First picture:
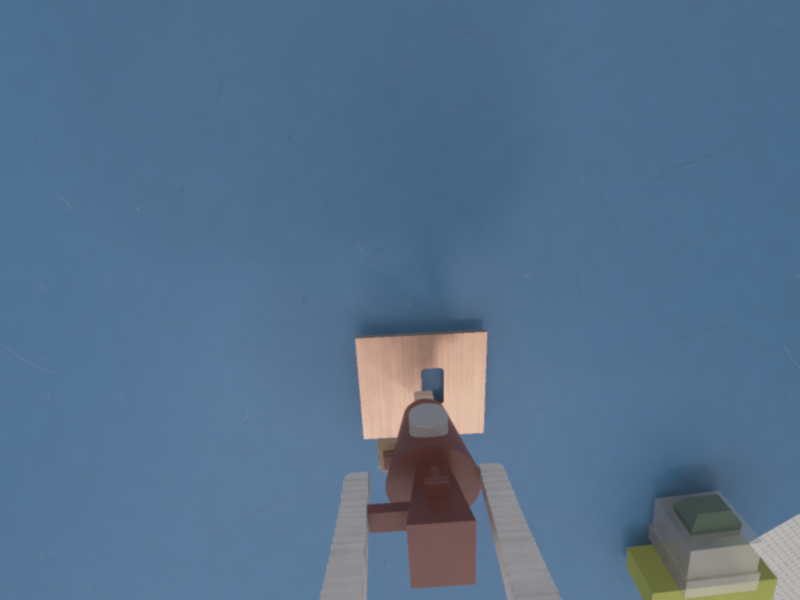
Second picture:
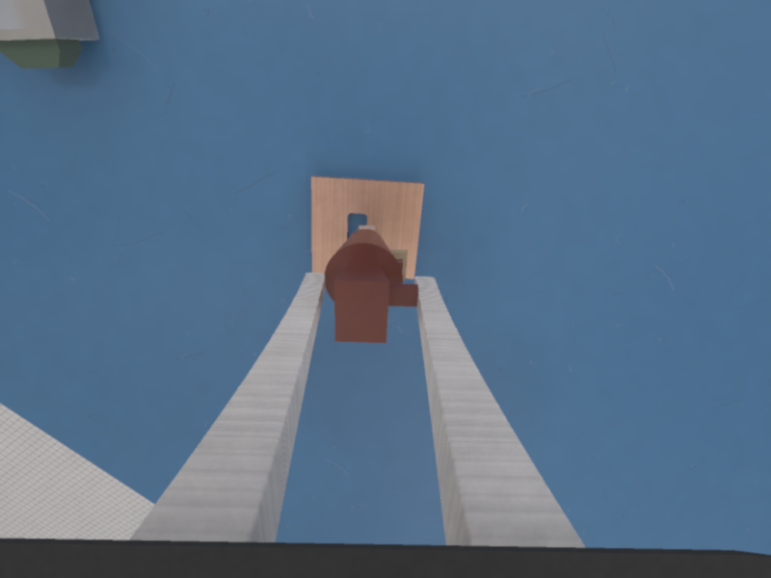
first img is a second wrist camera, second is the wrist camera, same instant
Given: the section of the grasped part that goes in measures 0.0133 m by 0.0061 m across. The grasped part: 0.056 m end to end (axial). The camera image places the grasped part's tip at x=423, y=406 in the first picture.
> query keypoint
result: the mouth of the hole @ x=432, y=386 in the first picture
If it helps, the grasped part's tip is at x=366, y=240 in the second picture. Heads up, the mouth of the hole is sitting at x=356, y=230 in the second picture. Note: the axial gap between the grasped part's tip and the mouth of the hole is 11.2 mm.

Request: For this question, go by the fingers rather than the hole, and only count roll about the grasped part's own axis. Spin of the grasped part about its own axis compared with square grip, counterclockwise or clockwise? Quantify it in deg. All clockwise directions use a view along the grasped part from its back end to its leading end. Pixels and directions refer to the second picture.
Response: 0°
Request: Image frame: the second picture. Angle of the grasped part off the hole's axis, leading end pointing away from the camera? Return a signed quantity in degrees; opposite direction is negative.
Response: 0
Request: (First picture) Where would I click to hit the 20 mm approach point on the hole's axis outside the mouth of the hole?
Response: x=438, y=422
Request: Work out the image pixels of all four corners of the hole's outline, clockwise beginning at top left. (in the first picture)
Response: x=420, y=368, x=443, y=367, x=444, y=404, x=421, y=405
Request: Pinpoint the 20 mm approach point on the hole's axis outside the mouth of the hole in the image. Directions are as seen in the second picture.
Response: x=354, y=249
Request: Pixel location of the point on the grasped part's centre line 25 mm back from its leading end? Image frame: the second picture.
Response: x=364, y=267
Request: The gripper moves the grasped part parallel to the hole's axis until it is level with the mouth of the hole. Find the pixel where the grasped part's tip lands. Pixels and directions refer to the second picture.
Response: x=366, y=231
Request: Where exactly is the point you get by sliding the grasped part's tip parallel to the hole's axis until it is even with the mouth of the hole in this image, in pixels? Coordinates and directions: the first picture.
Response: x=421, y=387
